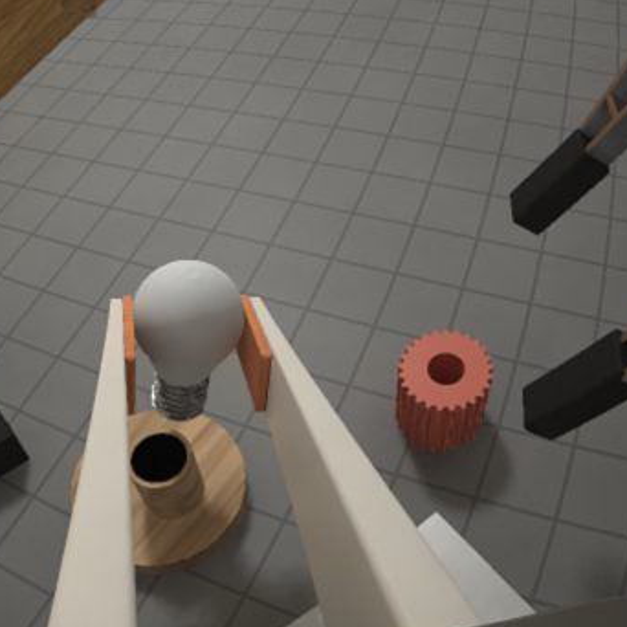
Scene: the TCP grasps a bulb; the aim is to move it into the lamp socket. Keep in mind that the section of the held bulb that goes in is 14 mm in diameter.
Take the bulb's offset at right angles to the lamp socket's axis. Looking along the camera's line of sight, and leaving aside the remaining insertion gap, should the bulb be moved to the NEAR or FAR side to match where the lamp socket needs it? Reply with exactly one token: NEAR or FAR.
NEAR

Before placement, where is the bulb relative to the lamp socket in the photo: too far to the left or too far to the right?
It's too far to the right.

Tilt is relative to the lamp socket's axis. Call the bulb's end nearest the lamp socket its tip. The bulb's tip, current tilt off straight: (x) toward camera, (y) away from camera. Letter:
x

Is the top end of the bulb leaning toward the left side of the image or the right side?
Right side

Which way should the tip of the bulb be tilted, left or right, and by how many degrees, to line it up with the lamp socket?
Right, 16 degrees
